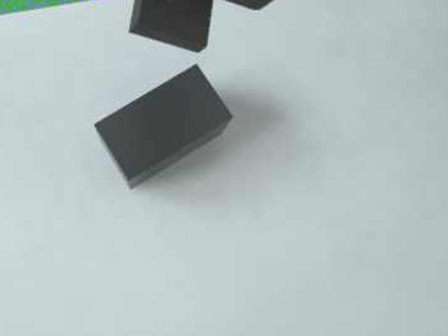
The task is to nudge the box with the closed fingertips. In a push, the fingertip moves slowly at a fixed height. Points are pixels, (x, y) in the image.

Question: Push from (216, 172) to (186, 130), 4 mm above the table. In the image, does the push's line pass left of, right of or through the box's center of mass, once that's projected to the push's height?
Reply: Right of it

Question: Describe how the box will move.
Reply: It slides, and turns counterclockwise by about 30° (seen from above).
